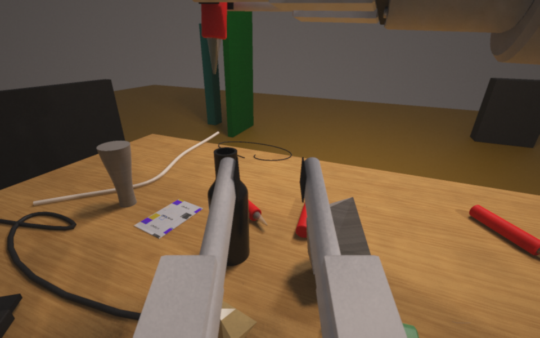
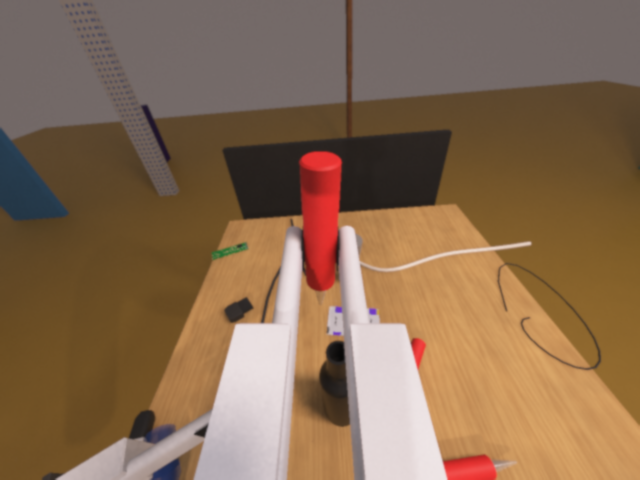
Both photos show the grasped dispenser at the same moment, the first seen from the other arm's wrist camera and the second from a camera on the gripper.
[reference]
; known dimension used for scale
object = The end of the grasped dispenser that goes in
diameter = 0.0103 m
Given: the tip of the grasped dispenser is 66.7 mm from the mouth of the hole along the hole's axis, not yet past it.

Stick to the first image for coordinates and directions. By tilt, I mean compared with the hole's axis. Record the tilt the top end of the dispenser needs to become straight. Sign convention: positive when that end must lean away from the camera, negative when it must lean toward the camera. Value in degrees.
-2.2°

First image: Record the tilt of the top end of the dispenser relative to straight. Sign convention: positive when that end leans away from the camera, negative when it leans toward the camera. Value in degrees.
2.2°

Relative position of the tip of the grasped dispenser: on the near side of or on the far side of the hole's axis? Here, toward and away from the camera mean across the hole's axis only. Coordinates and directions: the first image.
near side

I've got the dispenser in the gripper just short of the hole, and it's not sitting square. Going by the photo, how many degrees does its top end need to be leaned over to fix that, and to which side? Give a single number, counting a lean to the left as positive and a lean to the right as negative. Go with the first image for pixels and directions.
4.0°

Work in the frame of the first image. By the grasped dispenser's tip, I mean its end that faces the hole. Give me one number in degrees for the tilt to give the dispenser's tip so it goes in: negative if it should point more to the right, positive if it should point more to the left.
-4.0°

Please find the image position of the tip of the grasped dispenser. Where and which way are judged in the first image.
(214, 73)

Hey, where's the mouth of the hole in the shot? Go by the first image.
(225, 151)

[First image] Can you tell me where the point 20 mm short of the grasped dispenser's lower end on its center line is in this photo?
(214, 45)

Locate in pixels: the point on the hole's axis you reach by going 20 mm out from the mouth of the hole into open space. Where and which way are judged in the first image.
(224, 129)

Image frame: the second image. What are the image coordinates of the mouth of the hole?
(338, 352)

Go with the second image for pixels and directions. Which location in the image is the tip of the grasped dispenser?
(320, 304)

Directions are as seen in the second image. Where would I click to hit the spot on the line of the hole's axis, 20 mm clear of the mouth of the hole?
(337, 339)

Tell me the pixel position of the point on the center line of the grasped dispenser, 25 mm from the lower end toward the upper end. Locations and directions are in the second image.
(320, 280)

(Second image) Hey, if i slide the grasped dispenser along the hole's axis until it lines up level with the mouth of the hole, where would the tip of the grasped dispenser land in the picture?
(326, 353)

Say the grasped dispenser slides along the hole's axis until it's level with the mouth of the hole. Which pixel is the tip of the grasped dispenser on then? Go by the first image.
(220, 155)
